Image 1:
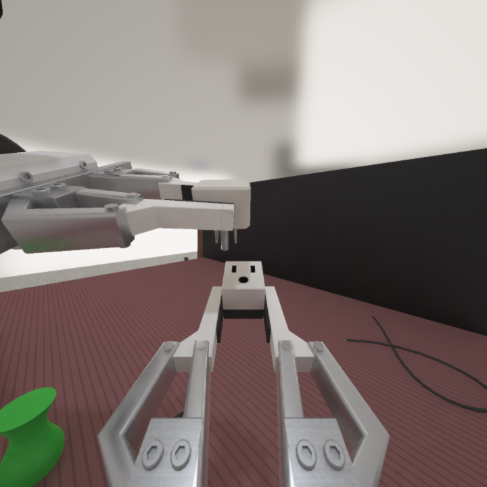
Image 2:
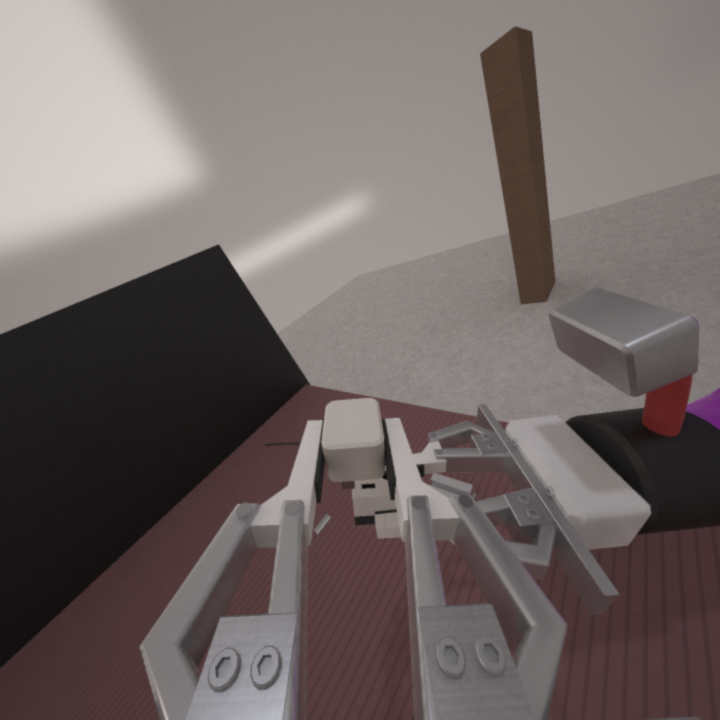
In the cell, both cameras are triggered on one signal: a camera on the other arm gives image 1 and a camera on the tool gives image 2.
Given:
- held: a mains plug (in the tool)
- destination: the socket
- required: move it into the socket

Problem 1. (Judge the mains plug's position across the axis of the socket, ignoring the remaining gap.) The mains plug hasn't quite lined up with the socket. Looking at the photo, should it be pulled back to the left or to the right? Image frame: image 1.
It should be pulled back to the right.
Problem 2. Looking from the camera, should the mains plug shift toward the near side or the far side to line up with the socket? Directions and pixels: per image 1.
Near side
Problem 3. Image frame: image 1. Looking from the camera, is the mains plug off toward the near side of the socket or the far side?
Far side
